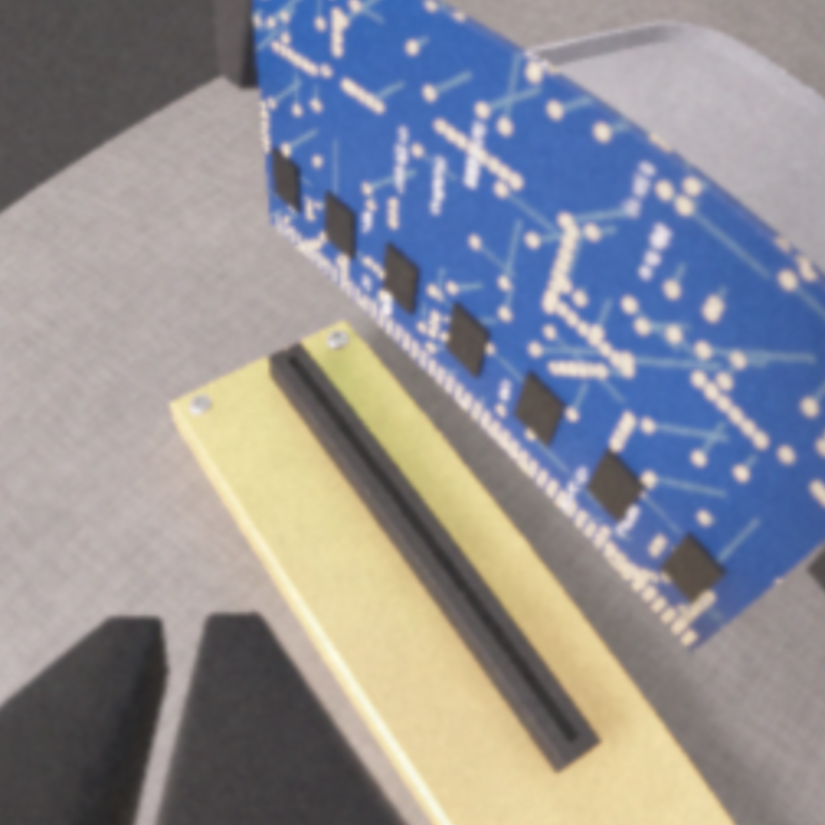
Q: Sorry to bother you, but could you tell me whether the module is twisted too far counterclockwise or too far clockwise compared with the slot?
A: Counterclockwise

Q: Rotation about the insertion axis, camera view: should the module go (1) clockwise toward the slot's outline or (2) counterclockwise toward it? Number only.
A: 1

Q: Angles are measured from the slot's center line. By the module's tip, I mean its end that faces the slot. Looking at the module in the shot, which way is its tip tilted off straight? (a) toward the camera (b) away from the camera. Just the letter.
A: b

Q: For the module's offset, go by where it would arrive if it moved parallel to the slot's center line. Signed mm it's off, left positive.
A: -3.4 mm
